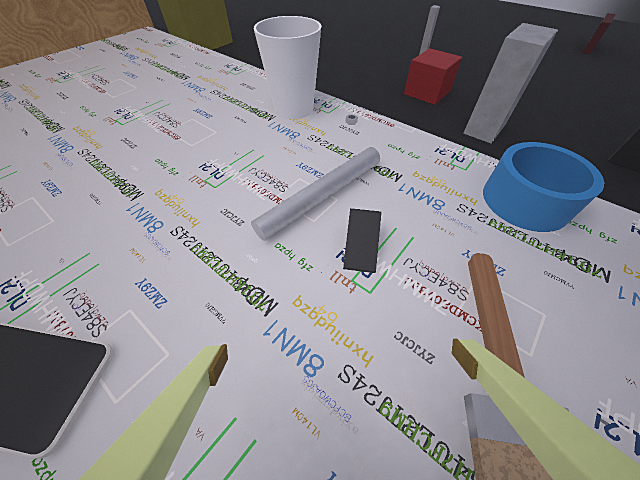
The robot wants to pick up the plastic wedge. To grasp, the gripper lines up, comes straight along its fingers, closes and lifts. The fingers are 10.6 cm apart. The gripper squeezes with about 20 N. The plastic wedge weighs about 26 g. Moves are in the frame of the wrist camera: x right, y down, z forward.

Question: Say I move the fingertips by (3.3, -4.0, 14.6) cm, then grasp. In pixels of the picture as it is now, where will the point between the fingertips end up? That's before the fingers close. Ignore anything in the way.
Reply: (363, 251)

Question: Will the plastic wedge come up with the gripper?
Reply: Yes

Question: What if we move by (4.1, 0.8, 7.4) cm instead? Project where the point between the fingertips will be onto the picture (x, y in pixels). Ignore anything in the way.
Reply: (388, 320)

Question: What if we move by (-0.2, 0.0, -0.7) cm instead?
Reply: (337, 354)

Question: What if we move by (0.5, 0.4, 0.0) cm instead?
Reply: (349, 356)

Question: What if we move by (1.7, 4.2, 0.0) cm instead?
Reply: (376, 436)

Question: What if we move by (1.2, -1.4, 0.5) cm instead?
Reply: (363, 316)

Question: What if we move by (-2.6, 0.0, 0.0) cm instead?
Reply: (285, 348)

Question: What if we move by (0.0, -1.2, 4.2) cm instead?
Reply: (335, 303)
